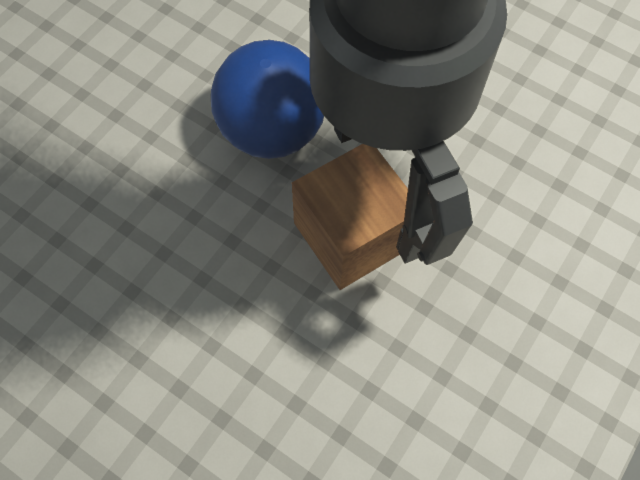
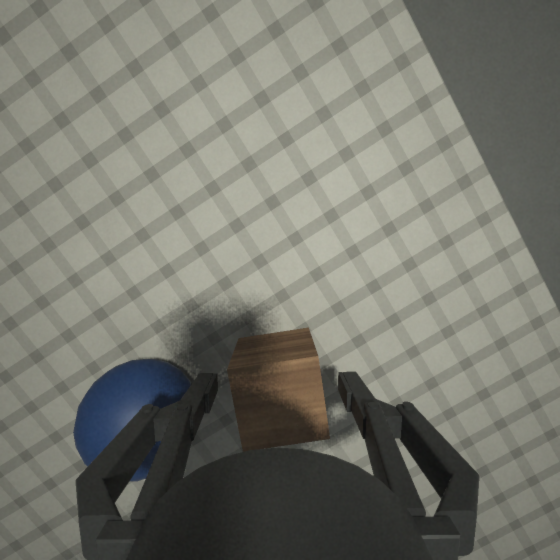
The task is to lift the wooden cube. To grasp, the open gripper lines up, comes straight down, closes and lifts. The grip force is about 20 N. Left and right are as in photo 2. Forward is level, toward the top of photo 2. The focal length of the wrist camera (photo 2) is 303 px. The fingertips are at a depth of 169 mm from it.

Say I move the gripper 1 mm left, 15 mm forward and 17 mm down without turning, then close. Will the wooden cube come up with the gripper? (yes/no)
no

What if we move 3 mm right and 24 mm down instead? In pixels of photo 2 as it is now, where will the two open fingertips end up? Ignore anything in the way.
(230, 363) and (335, 362)

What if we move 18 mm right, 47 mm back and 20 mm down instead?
(253, 434) and (357, 433)
